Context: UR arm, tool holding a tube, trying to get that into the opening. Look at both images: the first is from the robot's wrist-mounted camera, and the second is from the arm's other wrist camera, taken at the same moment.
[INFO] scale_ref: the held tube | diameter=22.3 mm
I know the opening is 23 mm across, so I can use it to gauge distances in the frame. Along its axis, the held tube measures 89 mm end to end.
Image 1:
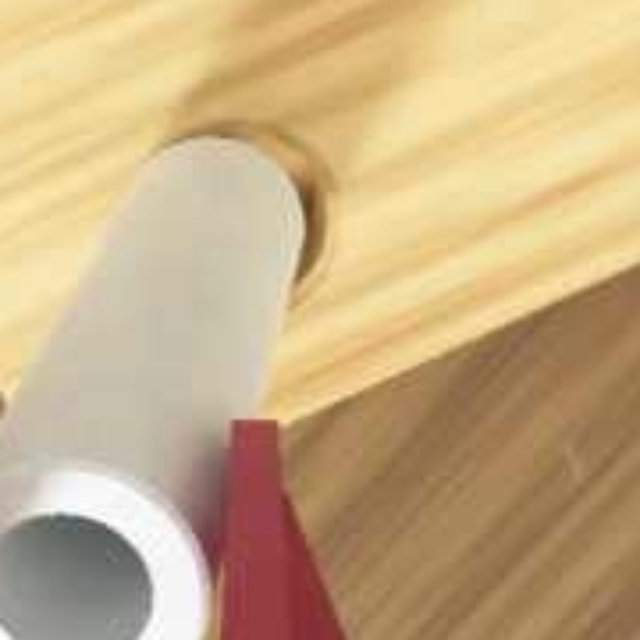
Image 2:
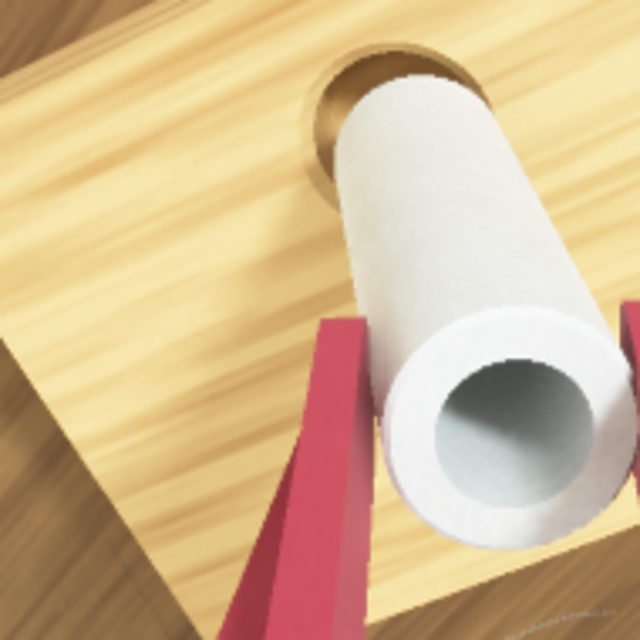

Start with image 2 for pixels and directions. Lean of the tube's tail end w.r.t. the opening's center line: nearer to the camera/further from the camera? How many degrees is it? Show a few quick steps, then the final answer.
Tip at [419, 161]
50 mm back along its center line: [463, 285]
If it were straight, that would be at [380, 336]
The difference has a component of 64.8 px nearer to the camera
At about 8.6 px/mm, that's 64.8 / 8.6 = 7.5 mm
Its tail end leans asin(7.5 / 50) = 9° that way, so its tip points further from the camera
=> nearer, 9°
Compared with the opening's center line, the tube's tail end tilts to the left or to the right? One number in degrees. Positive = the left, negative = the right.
-8
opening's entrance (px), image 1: [238, 224]
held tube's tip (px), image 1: [213, 224]
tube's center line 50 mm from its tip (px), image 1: [148, 390]
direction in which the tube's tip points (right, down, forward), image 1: [0.11, -0.34, 0.94]
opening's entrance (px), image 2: [397, 140]
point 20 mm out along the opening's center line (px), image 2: [382, 198]
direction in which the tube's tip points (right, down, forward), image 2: [-0.10, -0.37, 0.92]
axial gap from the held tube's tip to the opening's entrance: 4.8 mm
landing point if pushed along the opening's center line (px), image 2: [422, 148]
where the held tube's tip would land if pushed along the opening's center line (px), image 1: [211, 215]
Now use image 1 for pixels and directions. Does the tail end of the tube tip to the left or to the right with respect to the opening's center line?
left
